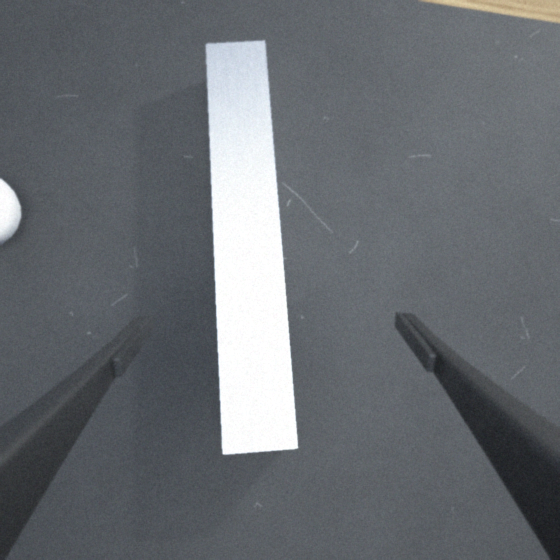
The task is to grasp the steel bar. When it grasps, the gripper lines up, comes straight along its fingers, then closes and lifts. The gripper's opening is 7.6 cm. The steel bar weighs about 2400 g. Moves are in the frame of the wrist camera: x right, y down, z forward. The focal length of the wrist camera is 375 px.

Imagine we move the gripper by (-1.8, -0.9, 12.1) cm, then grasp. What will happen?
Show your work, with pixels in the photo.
Open fingertips: (190, 285) and (309, 284)
Their height above the table: 0.7 cm
Way in: clear.
The fingers overlap it by 2.9 cm from their tips.
Width at the pads: 3.9 cm
Once gripped, the pads press on it head-on.
Weight: about 2400 g
Center of mass: (248, 231)
That's more twist than the pads can resist.
Answer: It swings in the fingers, since they grip too far from its center of mass.
